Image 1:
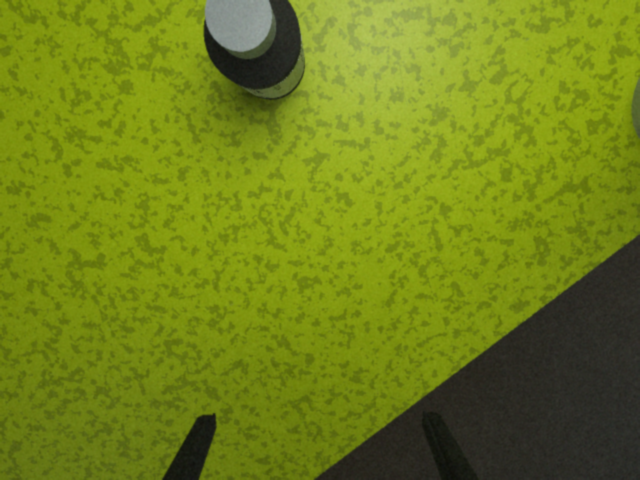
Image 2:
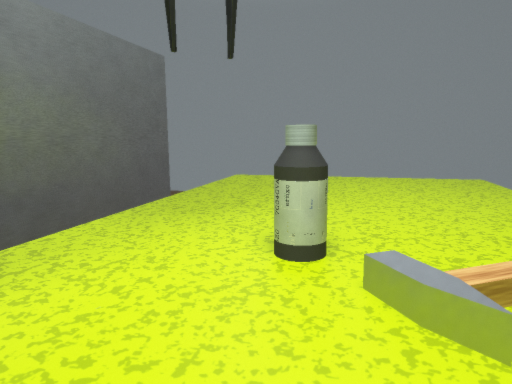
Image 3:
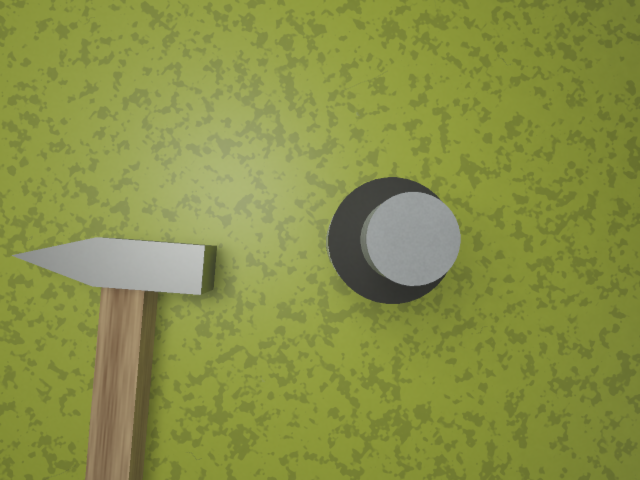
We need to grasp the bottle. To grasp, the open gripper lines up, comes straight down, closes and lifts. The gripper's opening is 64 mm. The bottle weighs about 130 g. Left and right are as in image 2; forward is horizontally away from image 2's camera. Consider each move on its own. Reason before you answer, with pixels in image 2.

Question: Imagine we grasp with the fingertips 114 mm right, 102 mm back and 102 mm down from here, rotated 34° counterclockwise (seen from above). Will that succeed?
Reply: Open fingertips: (308, 150) and (326, 147)
Their height above the table: 98 mm
Way in: clear.
The fingers overlap it by 21 mm from their tips.
They meet a corner or a slope.
That's too steep for friction to hold.
Answer: No.

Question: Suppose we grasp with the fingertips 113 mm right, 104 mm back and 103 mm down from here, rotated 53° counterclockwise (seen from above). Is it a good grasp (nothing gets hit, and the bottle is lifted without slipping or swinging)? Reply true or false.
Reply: Open fingertips: (320, 151) and (314, 148)
Their height above the table: 97 mm
Way in: clear.
The fingers overlap it by 22 mm from their tips.
They only catch its edge, so the first finger pushes it aside.
Answer: false

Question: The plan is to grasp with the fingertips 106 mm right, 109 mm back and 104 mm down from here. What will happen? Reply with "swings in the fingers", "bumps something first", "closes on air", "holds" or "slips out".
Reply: Open fingertips: (281, 152) and (337, 150)
Their height above the table: 96 mm
Way in: clear.
The fingers overlap it by 23 mm from their tips.
They meet a corner or a slope.
That's too steep for friction to hold.
Answer: slips out

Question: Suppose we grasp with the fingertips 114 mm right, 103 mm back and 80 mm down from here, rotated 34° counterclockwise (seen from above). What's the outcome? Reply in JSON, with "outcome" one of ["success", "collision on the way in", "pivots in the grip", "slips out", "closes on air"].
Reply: Open fingertips: (309, 122) and (327, 124)
Their height above the table: 121 mm
Way in: clear.
Between the pads: nothing. They close 1 mm short of it.
Answer: {"outcome": "closes on air"}

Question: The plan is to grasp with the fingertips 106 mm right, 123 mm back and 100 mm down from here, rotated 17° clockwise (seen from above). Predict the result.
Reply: Open fingertips: (277, 148) and (348, 147)
Their height above the table: 100 mm
Way in: clear.
Between the pads: nothing. They close 11 mm to the side of it.
Answer: The fingers miss it, and close on air.
